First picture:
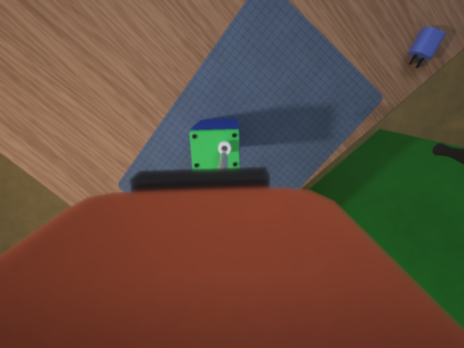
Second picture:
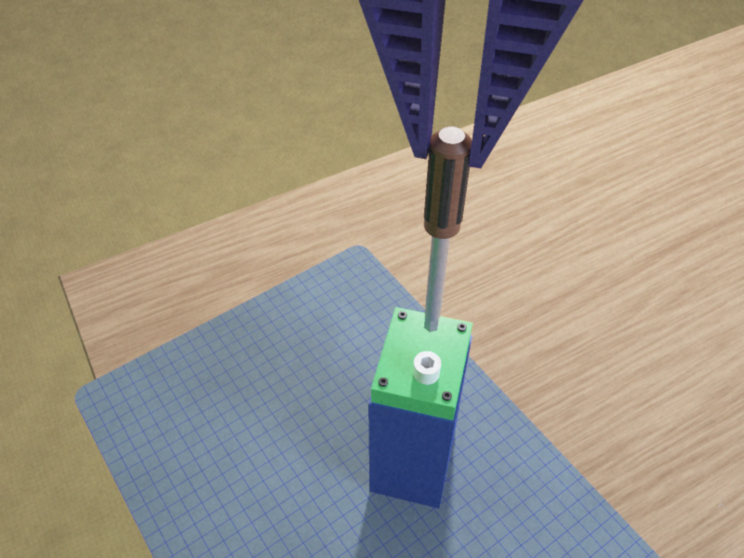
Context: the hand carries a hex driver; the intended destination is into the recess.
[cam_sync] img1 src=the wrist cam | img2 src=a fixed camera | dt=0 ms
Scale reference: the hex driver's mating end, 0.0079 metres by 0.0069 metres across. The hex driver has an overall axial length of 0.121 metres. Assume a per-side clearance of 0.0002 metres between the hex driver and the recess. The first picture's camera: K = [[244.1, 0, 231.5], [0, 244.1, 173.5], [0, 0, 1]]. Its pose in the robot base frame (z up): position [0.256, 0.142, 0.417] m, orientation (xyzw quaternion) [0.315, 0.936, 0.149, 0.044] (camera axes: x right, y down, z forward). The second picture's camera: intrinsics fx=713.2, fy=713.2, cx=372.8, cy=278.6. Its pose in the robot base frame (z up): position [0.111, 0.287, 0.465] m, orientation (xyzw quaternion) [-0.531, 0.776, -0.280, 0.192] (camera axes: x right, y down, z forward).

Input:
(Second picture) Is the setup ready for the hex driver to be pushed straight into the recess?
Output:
Yes. It's lined up and straight, so slide it straight in.

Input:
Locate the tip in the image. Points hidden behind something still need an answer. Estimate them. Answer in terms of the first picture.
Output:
(223, 155)

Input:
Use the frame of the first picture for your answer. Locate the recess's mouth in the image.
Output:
(224, 148)

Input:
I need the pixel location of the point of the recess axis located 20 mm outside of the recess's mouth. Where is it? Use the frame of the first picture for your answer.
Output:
(224, 152)

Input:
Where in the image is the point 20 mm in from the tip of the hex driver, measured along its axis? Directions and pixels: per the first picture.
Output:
(223, 160)

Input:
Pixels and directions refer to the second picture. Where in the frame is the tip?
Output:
(431, 326)

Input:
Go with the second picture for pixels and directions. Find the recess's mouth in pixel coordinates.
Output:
(427, 362)

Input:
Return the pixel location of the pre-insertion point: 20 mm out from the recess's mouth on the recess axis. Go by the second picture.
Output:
(429, 341)

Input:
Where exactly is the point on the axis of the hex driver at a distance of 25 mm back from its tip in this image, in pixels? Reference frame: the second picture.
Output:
(434, 295)

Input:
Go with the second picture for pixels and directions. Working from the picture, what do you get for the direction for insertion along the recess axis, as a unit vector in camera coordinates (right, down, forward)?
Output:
[0.00, 0.64, 0.77]

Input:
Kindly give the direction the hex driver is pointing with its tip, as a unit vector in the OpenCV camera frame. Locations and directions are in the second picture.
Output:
[0.00, 0.63, 0.77]

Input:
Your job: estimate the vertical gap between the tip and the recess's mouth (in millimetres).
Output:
33

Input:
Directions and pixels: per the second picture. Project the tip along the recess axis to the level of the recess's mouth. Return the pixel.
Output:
(427, 362)

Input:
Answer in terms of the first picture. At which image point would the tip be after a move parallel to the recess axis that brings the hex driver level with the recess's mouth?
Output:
(224, 148)

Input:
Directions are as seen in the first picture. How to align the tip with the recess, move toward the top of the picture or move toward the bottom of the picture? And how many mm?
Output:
0 mm
